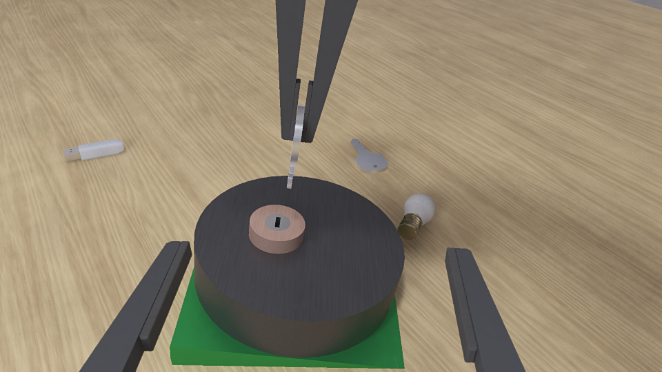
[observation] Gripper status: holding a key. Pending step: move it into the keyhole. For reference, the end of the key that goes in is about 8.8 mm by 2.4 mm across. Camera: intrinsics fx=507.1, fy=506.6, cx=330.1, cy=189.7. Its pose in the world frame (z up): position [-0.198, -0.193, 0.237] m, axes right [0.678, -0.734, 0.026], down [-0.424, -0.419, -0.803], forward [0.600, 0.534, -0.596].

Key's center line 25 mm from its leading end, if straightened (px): (294, 148)
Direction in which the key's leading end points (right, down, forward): [-0.16, 0.63, 0.76]
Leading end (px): (289, 186)
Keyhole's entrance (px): (277, 222)

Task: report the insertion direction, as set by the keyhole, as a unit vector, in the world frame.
[-0.09, 0.09, -0.99]

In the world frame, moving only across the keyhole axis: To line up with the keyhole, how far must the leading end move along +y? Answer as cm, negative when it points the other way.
0.16

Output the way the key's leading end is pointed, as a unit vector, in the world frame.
[0.07, 0.26, -0.96]
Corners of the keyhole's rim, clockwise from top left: (276, 216), (280, 217), (279, 227), (274, 227)

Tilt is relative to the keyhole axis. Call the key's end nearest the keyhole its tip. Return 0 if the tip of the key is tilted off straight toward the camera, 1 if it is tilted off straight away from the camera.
1

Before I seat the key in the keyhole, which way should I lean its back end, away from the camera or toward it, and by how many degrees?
Away from the camera, by 13.2 degrees.
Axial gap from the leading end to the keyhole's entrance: 2.49 cm

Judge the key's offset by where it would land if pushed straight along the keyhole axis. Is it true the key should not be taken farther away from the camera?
Yes
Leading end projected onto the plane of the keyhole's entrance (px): (284, 221)

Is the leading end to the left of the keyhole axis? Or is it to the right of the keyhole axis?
Right
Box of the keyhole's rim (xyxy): [274, 216, 280, 227]

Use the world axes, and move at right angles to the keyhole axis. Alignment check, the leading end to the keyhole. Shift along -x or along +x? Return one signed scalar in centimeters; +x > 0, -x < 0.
-0.37

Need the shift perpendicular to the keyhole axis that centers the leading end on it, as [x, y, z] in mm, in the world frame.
[-3.7, 1.6, 0.5]
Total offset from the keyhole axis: 0.41 cm
